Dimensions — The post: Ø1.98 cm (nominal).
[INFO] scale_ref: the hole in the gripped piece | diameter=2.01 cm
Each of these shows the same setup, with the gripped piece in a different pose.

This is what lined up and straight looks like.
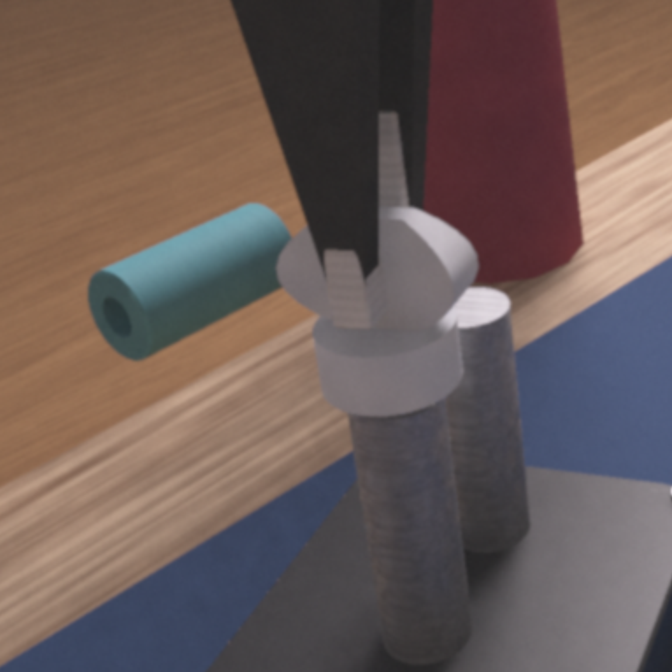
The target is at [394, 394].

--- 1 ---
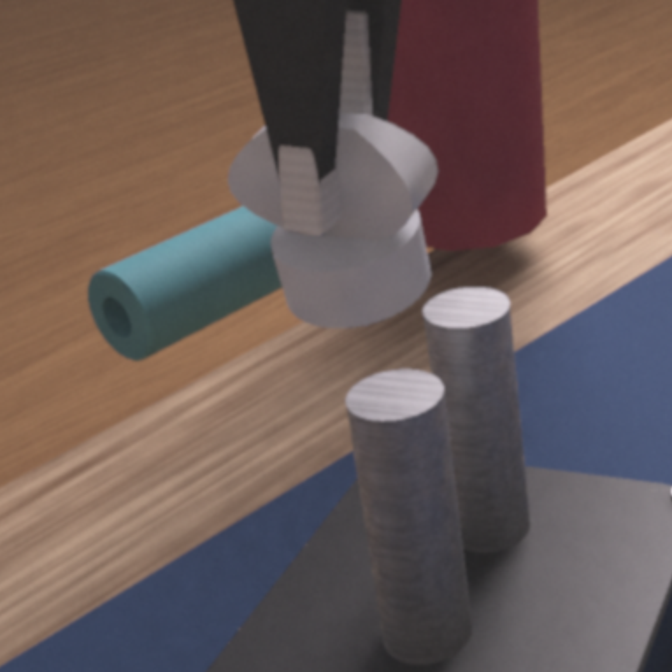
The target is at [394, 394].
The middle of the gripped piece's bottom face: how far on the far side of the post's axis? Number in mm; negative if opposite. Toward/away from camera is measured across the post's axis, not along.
2.2
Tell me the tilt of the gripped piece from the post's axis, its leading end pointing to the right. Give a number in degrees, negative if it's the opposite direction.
4
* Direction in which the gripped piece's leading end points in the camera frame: [0.10, 0.83, 0.54]

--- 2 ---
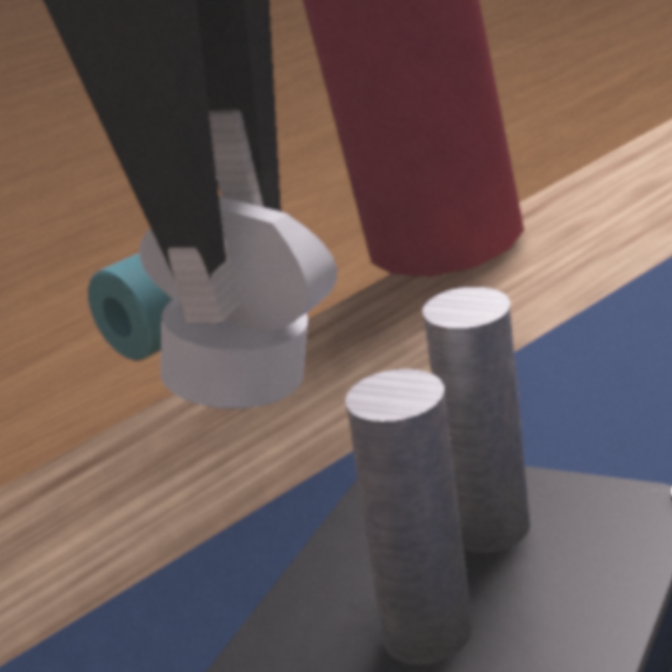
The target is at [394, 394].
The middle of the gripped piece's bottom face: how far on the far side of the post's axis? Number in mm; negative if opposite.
14.3
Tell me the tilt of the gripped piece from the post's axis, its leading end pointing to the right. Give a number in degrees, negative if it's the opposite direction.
-12
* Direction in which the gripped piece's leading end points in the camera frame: [-0.15, 0.92, 0.37]

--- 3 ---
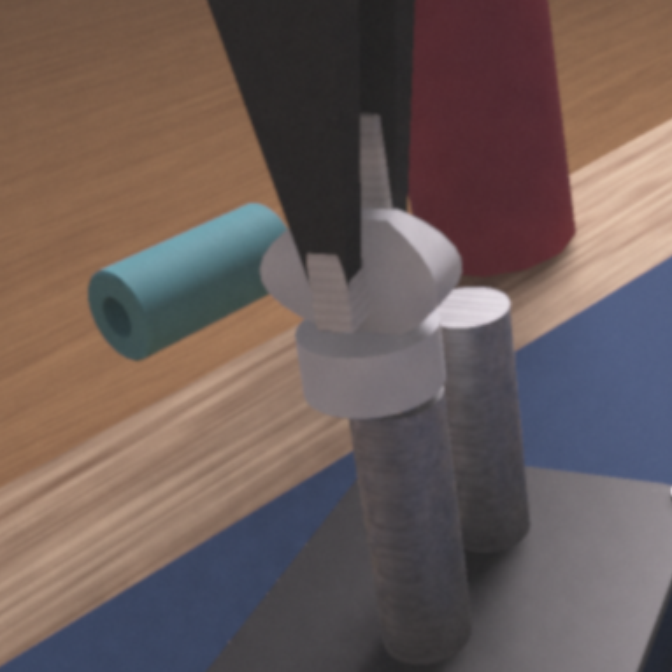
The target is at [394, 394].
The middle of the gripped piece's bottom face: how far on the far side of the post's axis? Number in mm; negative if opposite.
-0.2
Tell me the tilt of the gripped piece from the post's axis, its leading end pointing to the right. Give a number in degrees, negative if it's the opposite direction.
-1
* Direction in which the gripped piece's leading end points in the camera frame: [0.05, 0.93, 0.37]

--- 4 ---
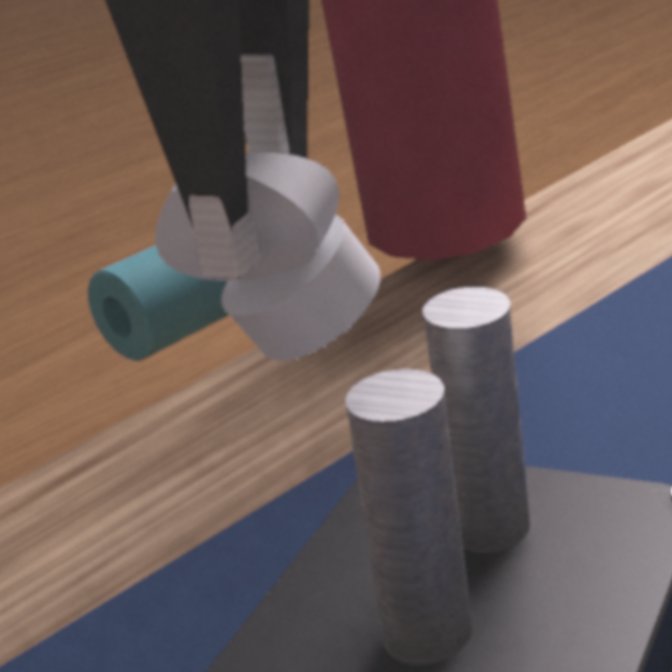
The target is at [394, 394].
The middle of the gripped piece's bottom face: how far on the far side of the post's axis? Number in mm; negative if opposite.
8.5
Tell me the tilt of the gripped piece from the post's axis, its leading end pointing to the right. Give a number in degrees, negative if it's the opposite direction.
26
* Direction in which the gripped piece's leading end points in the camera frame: [0.46, 0.72, 0.52]

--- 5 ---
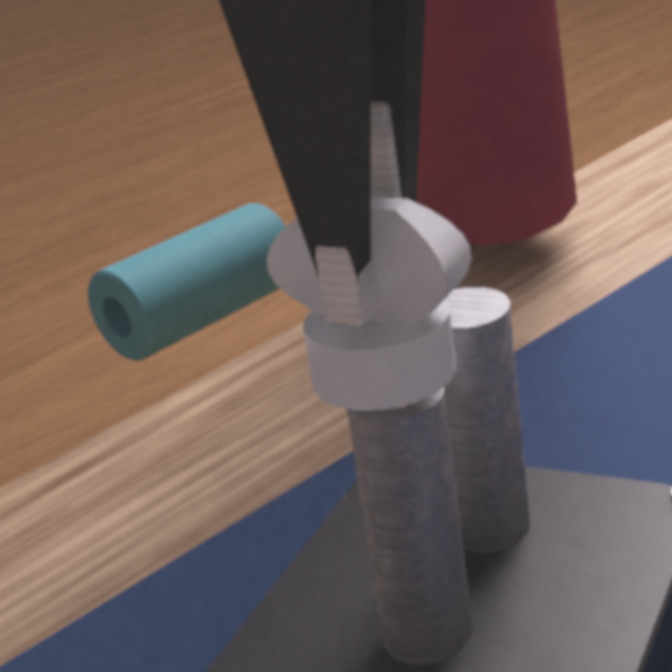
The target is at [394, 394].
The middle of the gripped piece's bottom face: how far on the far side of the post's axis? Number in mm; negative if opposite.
-2.8
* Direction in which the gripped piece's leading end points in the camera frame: [0.06, 0.92, 0.39]

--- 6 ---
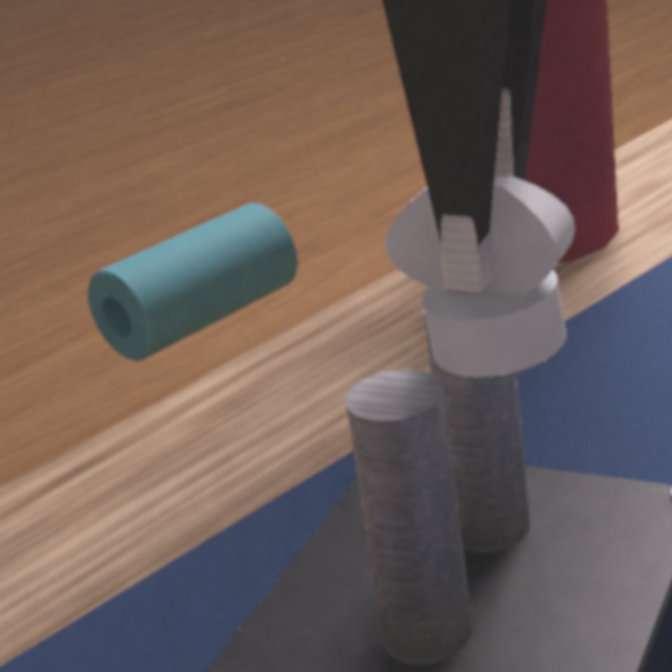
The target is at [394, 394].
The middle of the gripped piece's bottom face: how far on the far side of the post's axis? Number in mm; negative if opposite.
11.3
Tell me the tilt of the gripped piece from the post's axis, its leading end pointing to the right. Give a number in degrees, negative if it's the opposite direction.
4
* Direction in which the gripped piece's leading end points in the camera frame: [0.14, 0.91, 0.38]

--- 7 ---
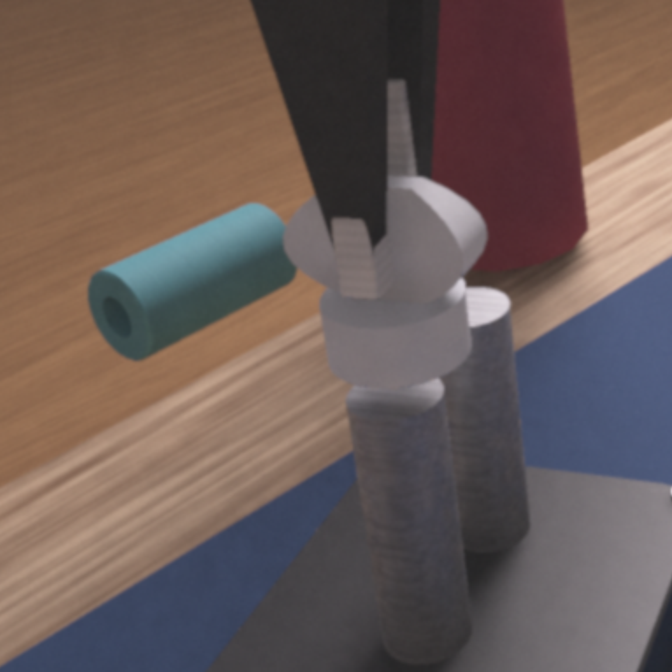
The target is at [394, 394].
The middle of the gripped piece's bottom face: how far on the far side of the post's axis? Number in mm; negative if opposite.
-1.0
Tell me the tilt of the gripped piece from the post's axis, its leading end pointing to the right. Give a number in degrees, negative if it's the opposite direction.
0
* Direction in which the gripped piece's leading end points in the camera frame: [0.06, 0.91, 0.41]
